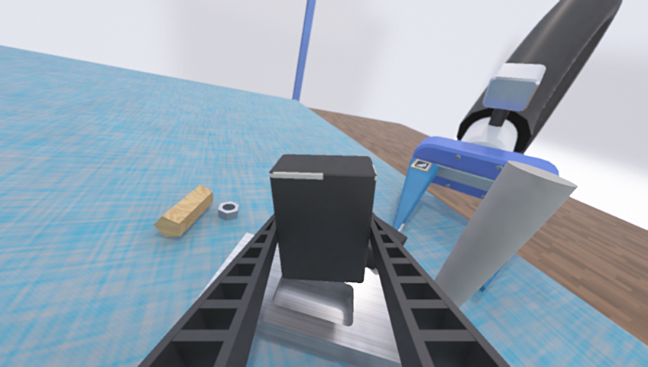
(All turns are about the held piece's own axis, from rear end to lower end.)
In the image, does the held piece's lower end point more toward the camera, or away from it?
Away
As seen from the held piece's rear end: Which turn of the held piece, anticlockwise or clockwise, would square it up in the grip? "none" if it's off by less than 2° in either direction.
Anticlockwise
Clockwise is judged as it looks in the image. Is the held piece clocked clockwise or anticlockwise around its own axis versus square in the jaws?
Clockwise
